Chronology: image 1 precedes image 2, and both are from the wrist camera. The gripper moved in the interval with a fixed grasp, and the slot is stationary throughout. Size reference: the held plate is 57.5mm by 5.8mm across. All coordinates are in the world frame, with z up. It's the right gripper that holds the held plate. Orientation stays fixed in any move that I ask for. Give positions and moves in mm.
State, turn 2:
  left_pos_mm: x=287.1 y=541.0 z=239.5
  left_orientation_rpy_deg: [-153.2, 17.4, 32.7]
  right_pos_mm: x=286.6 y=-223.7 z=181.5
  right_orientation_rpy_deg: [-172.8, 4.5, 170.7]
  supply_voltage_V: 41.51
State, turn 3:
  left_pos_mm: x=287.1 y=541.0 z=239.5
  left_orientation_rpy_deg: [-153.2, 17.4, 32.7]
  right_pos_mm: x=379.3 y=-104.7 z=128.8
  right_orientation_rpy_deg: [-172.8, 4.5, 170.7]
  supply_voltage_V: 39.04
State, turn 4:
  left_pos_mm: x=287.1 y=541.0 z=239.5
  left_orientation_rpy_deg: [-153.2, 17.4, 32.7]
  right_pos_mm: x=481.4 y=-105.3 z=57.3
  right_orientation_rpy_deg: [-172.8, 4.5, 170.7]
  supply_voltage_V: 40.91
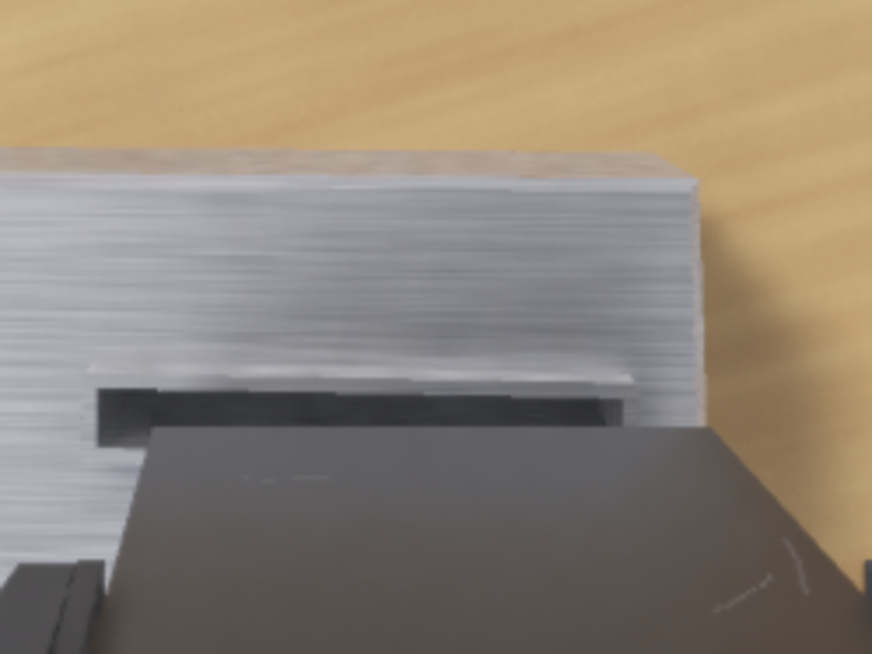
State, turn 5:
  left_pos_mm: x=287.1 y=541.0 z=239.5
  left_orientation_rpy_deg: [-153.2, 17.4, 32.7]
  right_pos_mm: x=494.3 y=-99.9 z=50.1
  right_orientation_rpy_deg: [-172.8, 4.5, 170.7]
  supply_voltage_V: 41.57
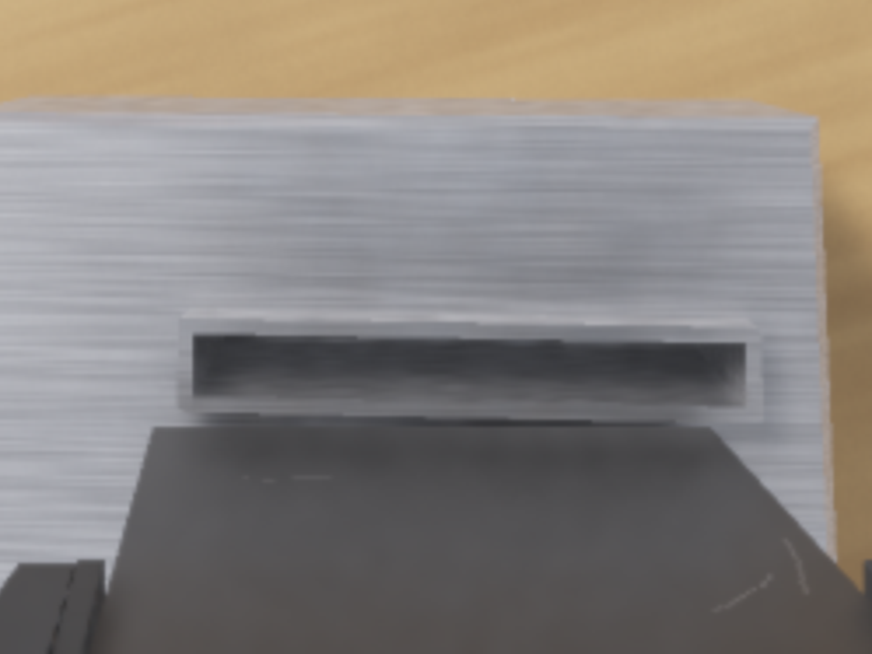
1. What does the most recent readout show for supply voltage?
41.57 V
